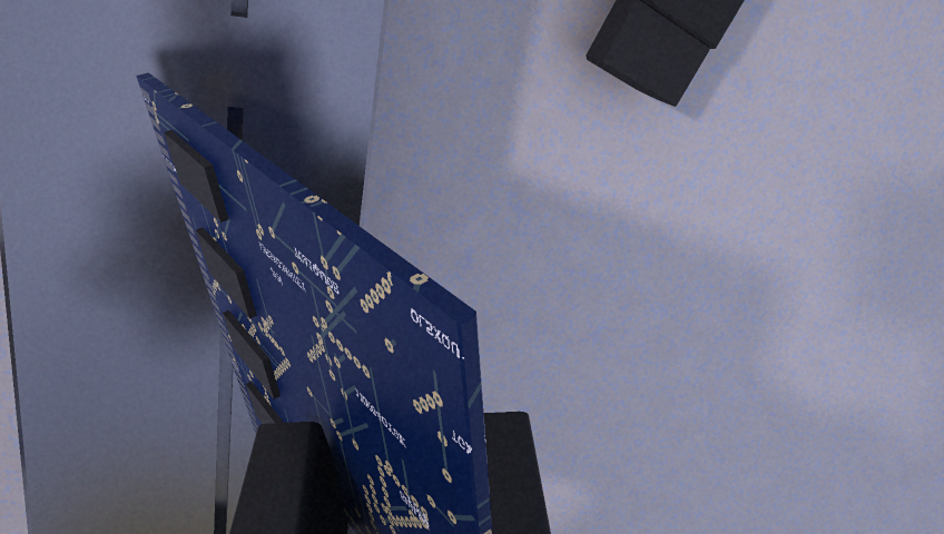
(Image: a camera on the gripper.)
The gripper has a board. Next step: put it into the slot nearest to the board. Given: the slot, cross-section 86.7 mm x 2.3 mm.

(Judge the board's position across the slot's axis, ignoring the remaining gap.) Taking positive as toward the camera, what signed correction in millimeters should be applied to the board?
-7.7 mm

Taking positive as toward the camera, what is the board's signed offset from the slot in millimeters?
+7.7 mm

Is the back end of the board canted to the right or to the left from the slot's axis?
Right

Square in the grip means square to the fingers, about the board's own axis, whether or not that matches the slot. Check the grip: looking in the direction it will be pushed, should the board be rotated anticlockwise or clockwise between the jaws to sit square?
It should be rotated clockwise between the jaws.

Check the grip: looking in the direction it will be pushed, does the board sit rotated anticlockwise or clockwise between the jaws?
It sits rotated anticlockwise between the jaws.

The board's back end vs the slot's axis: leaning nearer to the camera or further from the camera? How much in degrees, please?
1 degree further

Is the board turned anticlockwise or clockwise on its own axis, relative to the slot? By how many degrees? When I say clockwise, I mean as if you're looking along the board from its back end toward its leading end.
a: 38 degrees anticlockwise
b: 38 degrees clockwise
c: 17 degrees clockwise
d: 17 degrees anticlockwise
d

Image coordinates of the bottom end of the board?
(226,331)

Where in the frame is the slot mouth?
(226,354)

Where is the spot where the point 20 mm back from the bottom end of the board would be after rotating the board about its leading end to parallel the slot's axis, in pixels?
(225,402)

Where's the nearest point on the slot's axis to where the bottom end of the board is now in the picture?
(226,371)

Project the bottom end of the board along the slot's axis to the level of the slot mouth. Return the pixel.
(226,315)
